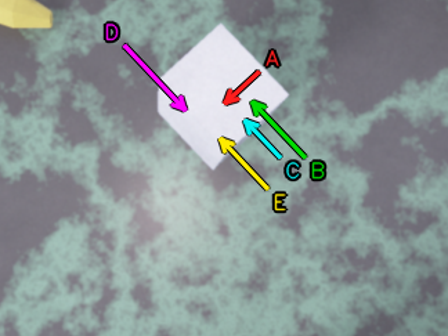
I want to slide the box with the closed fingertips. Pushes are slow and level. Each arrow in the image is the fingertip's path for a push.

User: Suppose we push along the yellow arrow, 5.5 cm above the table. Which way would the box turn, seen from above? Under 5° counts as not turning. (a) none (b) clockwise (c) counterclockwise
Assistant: b
